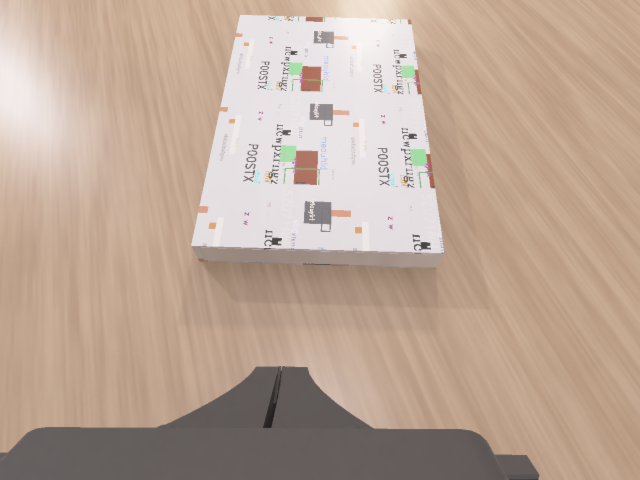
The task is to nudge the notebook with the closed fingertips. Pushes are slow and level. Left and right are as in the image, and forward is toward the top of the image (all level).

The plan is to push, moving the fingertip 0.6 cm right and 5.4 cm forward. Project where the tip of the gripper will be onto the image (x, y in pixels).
(305, 225)

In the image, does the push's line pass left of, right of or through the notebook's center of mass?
Through it

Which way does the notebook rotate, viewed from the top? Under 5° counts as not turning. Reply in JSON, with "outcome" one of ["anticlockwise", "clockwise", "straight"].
{"outcome": "straight"}

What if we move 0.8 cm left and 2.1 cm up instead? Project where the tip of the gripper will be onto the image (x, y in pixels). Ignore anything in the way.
(246, 355)

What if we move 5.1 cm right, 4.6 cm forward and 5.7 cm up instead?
(484, 129)

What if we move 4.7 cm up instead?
(267, 323)
